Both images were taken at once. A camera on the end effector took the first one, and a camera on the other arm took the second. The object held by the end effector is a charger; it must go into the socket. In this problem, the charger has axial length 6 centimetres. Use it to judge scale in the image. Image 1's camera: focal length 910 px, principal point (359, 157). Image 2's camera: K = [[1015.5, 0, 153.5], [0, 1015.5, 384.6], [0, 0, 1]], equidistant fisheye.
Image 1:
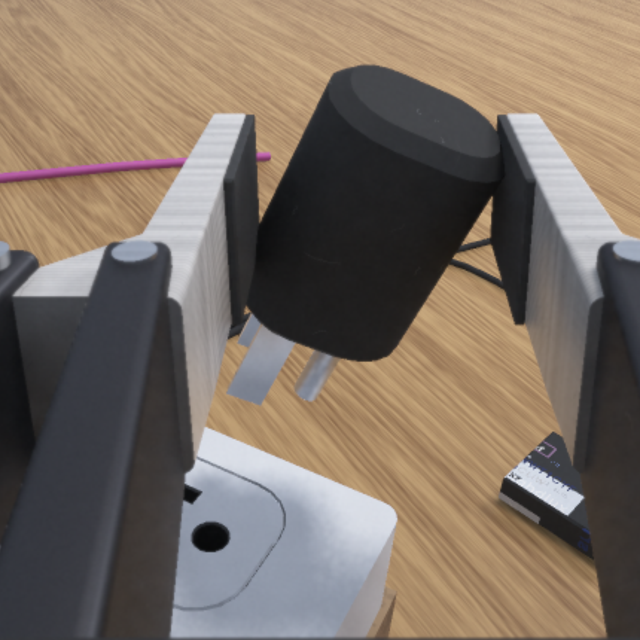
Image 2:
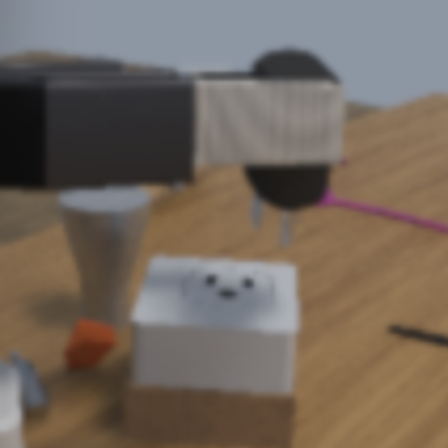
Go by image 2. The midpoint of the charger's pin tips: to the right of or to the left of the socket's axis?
Right

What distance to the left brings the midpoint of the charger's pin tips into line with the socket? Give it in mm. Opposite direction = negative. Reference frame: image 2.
+16

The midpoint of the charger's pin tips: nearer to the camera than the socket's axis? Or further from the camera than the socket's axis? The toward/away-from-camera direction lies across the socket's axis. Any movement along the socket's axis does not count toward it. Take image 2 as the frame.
Nearer

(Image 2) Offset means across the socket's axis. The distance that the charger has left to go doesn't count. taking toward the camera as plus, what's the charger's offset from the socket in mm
+8 mm

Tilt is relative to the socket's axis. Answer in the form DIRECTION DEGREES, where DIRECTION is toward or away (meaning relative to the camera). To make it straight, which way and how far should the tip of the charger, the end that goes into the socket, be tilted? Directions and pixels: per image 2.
toward 19

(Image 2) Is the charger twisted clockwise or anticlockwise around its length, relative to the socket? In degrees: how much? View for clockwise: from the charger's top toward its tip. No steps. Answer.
24° anticlockwise

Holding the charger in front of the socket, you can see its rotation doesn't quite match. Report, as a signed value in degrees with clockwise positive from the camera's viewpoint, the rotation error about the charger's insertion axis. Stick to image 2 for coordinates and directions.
-24 degrees

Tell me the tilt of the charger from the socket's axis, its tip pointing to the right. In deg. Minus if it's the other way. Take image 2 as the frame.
-1

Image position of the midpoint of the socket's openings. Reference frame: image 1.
(182, 523)

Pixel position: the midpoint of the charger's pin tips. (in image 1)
(275, 381)

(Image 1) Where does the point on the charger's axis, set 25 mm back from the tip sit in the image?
(330, 281)

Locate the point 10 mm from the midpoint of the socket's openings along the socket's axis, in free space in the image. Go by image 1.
(184, 480)

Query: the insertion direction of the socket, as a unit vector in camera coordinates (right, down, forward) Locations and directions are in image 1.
[-0.12, 0.91, 0.40]

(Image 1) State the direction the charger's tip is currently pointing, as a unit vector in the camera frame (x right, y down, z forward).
[-0.42, 0.78, 0.46]

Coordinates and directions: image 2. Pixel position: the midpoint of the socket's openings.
(228, 286)

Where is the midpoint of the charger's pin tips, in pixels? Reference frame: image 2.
(280, 231)

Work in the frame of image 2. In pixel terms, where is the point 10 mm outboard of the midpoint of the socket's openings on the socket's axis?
(230, 259)

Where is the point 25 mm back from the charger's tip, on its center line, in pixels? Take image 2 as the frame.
(286, 168)

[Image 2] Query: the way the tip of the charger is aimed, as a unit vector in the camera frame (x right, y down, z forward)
[0.00, 0.68, 0.73]

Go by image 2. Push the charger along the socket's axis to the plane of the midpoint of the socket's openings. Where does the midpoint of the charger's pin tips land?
(275, 298)

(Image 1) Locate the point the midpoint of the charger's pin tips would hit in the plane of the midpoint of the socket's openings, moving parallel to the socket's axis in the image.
(264, 482)

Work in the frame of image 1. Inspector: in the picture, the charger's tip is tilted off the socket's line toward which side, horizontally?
Left
